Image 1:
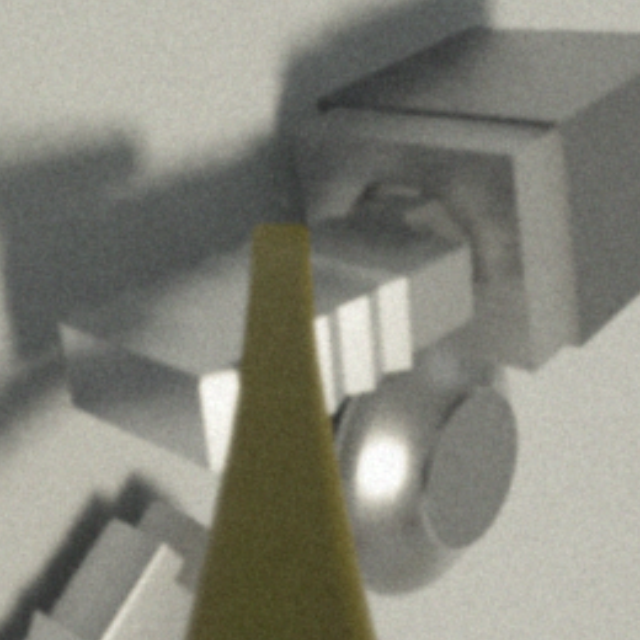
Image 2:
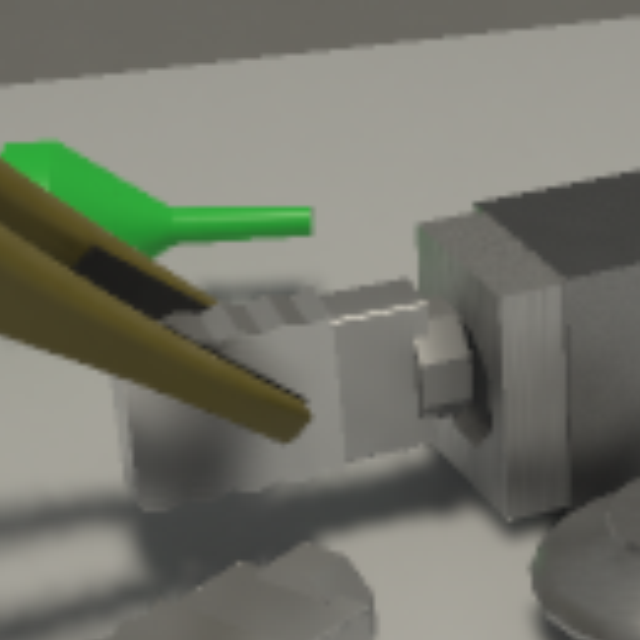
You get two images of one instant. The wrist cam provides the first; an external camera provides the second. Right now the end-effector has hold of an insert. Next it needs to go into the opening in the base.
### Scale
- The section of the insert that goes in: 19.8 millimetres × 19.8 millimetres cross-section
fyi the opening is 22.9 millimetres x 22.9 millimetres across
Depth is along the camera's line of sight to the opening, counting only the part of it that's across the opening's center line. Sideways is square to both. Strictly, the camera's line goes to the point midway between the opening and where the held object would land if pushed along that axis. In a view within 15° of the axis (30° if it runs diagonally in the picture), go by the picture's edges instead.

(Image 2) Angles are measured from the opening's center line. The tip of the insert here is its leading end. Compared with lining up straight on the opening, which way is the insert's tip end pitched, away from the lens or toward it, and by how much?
Toward the lens, 6°

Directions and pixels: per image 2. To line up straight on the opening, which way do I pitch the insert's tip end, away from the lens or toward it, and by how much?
Away from the lens, 6°

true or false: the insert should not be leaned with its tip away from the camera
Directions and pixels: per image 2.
false

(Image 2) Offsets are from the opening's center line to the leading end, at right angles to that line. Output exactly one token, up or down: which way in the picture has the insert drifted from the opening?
up

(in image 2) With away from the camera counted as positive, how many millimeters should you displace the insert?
2 mm
